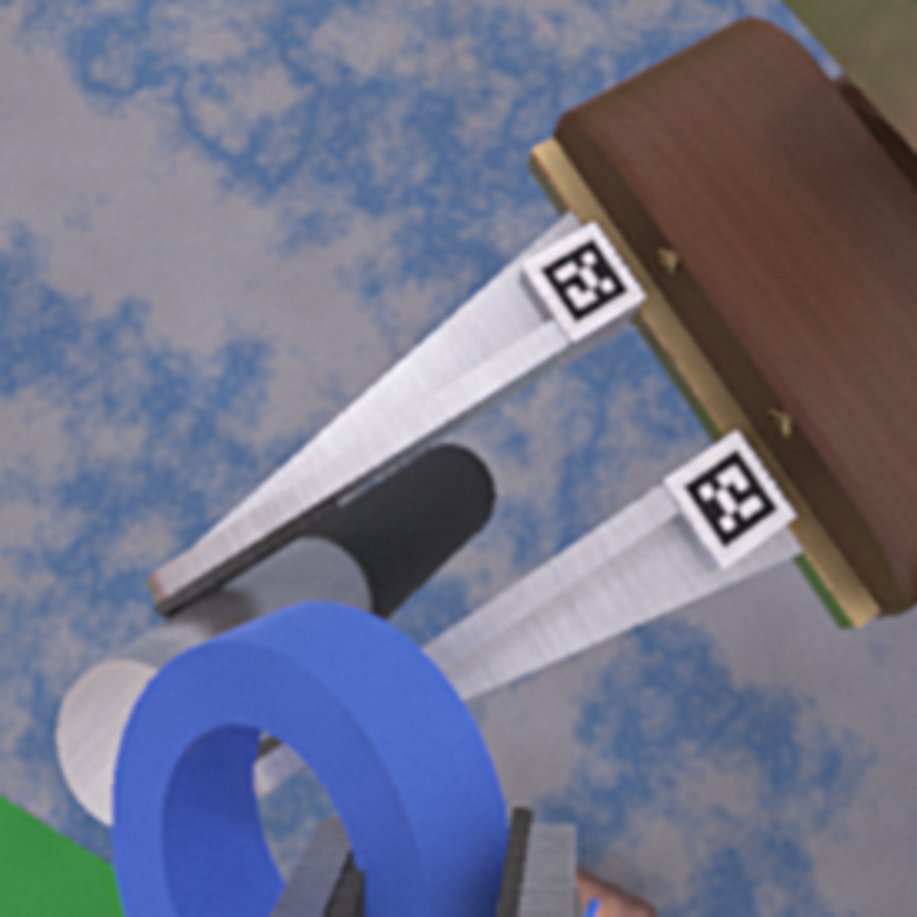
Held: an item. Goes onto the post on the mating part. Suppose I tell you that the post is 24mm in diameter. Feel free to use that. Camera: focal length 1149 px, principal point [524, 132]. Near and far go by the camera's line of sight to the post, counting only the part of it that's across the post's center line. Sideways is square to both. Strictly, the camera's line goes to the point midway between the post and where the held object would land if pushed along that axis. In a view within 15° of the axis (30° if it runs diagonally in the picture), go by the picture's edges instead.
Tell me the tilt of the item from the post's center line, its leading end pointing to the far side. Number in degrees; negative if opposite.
-12

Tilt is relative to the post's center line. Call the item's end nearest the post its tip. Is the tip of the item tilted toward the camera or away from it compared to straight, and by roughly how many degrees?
Toward the camera, 12°

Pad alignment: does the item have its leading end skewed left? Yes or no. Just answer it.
no

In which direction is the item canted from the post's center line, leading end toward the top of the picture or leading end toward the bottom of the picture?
down

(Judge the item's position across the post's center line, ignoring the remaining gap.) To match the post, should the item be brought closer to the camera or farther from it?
Farther

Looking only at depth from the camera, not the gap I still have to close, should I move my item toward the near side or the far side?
Toward the far side.

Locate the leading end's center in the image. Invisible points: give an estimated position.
[346, 809]

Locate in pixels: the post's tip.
[128, 745]

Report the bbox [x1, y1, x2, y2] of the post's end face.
[57, 660, 201, 831]

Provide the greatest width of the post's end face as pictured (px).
173

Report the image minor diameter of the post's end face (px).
141

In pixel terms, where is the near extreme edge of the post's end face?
[181, 692]

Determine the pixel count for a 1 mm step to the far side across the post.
6.2

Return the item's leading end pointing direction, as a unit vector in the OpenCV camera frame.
[0.54, 0.05, 0.84]

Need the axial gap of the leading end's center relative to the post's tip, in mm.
23.5

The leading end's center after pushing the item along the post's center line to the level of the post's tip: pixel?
[418, 717]

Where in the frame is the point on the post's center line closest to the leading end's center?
[15, 833]

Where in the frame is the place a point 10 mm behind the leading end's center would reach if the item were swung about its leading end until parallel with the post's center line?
[307, 858]
